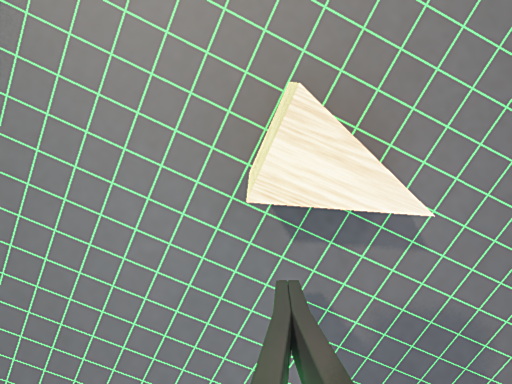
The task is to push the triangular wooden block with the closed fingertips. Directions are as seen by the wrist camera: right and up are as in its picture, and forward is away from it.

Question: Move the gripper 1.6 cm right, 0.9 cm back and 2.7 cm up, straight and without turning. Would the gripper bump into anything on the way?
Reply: No.

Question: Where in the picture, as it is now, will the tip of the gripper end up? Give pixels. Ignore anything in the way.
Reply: (326, 242)

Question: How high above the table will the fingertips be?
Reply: 3.3 cm
